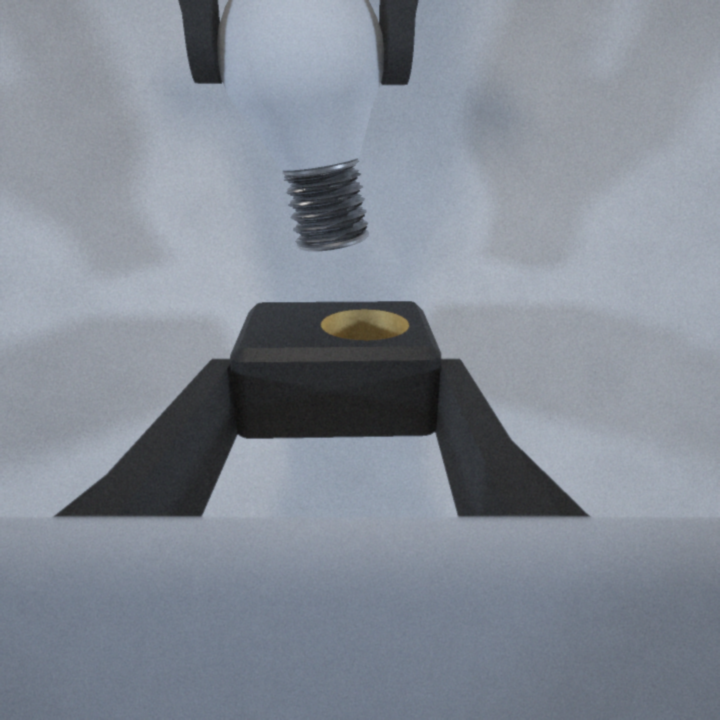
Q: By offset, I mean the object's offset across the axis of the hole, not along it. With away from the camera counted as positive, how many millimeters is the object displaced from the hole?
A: 16 mm
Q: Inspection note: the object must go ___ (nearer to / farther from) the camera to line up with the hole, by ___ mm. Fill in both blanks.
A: Nearer to, 16 mm
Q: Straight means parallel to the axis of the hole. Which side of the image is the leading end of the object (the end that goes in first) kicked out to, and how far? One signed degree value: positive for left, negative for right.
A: -8.8°
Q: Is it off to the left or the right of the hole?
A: left
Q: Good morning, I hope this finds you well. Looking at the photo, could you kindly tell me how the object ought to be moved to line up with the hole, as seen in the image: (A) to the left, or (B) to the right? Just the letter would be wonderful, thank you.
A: B
